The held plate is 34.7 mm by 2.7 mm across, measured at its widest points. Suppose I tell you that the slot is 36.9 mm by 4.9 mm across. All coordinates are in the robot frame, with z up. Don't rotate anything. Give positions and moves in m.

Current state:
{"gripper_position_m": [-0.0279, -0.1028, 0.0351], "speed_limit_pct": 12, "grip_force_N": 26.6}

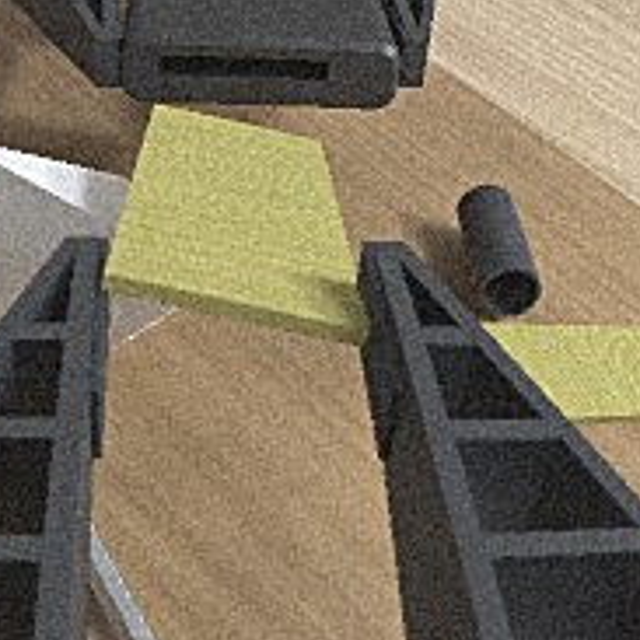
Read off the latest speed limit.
12%

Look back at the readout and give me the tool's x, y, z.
[-0.0279, -0.1028, 0.0351]

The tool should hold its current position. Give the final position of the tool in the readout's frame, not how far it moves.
[-0.0279, -0.1028, 0.0351]
